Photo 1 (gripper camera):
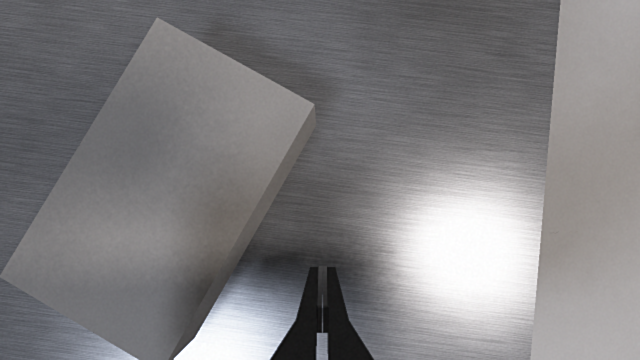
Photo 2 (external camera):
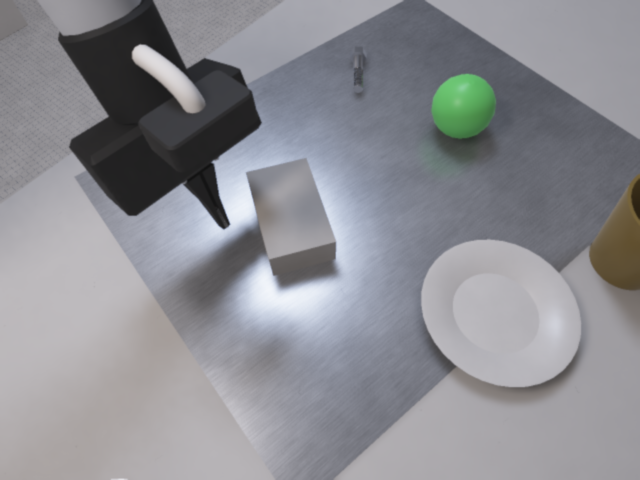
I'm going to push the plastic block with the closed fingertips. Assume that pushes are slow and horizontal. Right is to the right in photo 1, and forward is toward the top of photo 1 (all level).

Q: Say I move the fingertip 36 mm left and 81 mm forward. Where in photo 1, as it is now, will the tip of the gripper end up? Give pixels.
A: (226, 57)

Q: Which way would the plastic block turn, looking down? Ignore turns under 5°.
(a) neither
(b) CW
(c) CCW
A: c

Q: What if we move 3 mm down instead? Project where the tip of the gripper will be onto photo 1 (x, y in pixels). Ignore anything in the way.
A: (323, 276)

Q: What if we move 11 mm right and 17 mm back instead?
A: (354, 327)

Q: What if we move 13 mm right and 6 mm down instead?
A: (357, 274)

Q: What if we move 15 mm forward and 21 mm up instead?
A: (322, 238)

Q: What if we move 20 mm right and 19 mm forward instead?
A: (378, 224)
